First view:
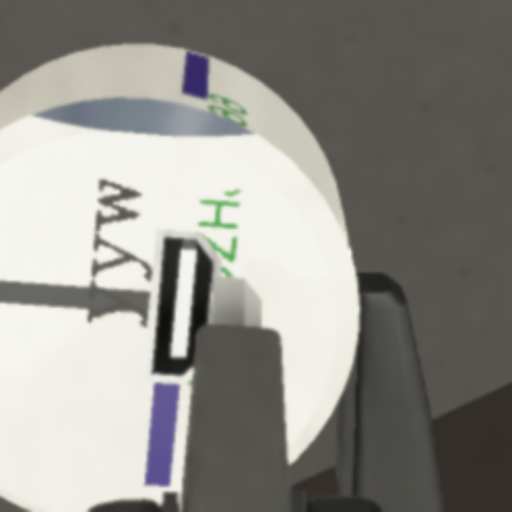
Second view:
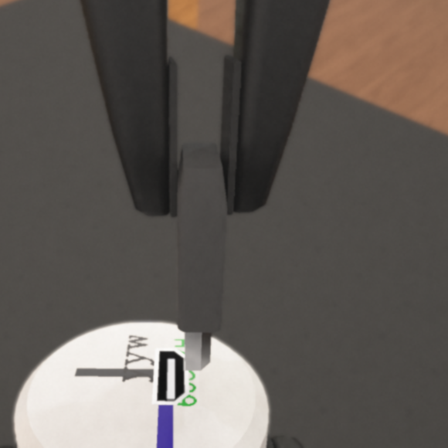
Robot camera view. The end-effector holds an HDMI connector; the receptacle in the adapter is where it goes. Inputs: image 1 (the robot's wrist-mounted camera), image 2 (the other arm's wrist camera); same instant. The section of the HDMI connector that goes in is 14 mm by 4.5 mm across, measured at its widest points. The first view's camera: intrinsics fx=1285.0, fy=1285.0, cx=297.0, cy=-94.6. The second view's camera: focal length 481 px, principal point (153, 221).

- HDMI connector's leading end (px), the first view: (232, 342)
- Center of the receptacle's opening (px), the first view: (183, 307)
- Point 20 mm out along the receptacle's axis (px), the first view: (174, 428)
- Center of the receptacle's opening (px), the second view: (171, 374)
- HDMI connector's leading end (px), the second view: (196, 344)
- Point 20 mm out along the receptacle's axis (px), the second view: (170, 281)
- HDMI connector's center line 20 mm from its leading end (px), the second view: (198, 251)
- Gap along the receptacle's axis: 6.6 mm
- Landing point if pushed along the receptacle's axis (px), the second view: (195, 373)
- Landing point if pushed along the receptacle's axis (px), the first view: (231, 307)
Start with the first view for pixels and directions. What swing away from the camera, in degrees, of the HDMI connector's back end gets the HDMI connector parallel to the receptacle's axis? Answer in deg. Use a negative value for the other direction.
-4.5
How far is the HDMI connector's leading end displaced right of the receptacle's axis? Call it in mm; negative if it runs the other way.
+4.7
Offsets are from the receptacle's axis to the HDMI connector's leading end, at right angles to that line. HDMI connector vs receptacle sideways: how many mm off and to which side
4.7 mm, right
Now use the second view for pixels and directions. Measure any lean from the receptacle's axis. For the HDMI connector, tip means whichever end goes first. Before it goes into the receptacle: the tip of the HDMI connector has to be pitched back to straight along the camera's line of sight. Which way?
Toward the lens
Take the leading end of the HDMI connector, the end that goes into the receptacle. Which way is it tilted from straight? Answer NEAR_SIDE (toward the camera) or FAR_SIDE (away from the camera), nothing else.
FAR_SIDE
